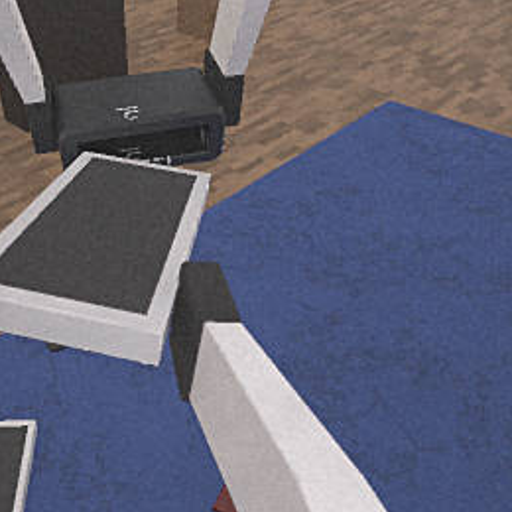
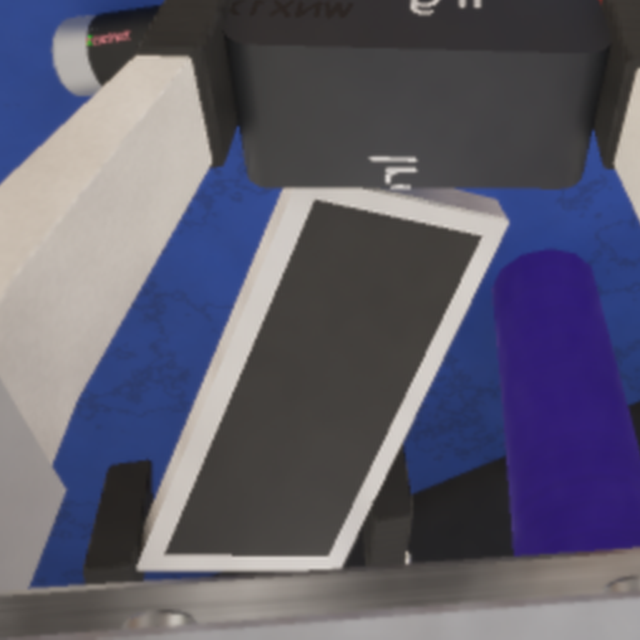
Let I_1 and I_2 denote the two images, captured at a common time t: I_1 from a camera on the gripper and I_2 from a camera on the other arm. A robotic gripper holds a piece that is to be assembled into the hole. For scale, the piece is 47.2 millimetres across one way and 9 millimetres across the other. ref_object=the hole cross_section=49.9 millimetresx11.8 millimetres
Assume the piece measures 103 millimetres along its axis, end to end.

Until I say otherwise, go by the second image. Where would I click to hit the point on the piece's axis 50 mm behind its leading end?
(323, 374)
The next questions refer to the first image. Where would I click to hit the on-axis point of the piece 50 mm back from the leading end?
(112, 227)
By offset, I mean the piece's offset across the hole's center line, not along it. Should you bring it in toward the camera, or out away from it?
In toward the camera
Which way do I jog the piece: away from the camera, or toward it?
toward
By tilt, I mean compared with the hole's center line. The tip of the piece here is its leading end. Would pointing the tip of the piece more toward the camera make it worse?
No
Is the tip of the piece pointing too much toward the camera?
No
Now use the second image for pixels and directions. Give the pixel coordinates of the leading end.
(408, 186)
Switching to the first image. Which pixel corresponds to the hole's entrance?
(145, 148)
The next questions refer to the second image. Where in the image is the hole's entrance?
(421, 148)
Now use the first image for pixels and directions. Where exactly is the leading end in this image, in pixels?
(145, 173)
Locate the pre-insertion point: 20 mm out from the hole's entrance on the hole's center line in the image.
(156, 179)
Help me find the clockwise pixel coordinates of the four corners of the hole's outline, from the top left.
(78, 144), (209, 125), (208, 151), (82, 170)
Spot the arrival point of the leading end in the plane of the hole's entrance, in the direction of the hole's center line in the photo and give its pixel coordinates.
(139, 153)
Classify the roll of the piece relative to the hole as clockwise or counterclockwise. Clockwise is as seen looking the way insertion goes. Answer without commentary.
Clockwise
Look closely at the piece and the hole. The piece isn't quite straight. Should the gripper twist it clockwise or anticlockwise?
anticlockwise
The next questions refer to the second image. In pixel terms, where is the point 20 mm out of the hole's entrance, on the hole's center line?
(419, 216)
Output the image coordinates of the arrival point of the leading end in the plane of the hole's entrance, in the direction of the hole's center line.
(409, 141)
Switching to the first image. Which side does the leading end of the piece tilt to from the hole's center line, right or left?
Right
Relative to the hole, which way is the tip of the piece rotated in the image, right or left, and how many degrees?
Right, 16 degrees
